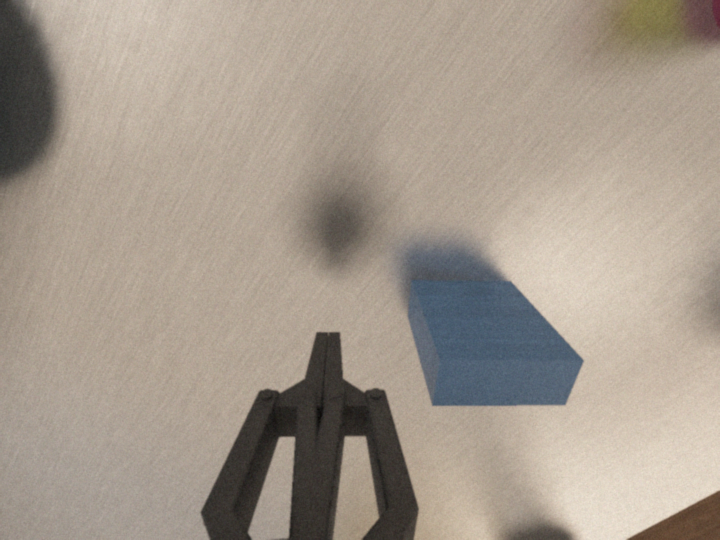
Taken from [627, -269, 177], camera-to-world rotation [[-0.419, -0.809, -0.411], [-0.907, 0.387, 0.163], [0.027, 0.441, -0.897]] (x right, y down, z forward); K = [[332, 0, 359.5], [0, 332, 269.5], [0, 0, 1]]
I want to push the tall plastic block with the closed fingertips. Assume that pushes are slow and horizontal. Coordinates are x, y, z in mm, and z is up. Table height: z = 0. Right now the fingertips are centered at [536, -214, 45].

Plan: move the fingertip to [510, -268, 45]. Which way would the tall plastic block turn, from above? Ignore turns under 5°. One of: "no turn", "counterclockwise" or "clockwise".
no turn

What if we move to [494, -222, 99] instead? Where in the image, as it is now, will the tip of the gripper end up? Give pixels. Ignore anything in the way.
[386, 500]
